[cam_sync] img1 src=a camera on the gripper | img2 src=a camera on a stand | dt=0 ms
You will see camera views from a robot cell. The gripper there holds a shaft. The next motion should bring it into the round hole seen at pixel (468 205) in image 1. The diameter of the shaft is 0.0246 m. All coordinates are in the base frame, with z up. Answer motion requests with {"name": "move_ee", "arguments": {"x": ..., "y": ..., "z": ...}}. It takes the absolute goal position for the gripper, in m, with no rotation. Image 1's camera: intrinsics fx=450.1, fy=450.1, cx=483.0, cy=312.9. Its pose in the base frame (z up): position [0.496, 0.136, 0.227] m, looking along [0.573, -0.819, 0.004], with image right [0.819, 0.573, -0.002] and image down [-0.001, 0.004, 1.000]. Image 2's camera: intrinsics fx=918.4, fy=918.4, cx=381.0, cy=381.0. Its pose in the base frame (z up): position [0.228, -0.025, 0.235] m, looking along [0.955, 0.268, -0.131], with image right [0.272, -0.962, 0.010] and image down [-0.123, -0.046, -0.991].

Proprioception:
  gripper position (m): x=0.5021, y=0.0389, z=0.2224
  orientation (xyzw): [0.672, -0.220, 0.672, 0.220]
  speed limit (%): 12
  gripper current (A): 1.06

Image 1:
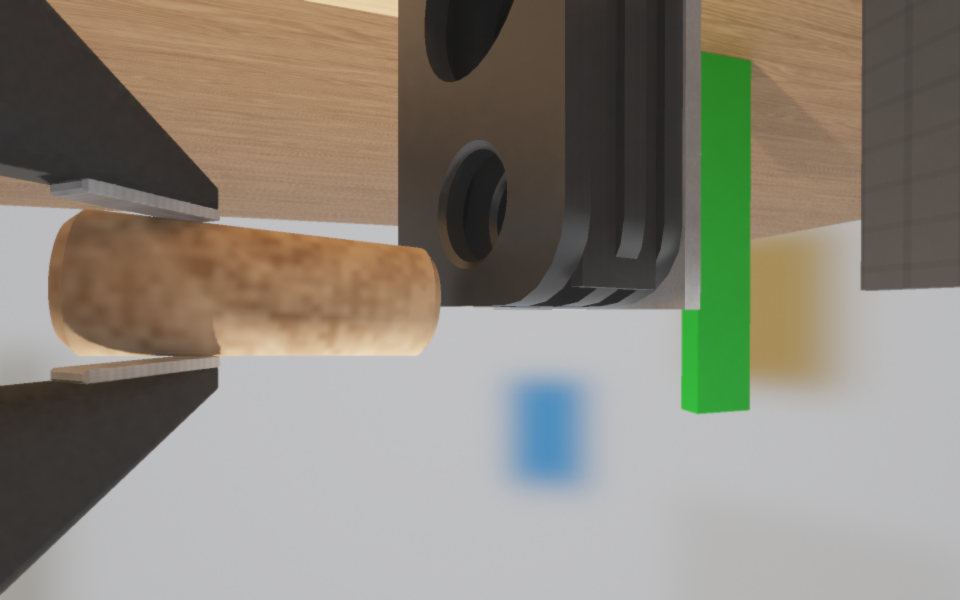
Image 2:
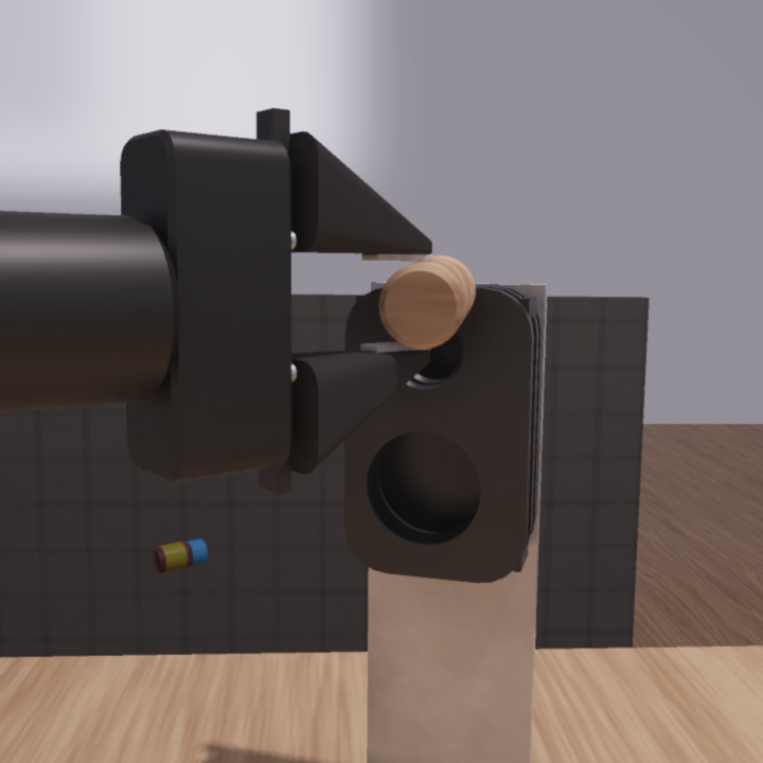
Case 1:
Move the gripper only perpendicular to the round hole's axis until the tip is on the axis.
{"name": "move_ee", "arguments": {"x": 0.5021, "y": 0.0460, "z": 0.2004}}
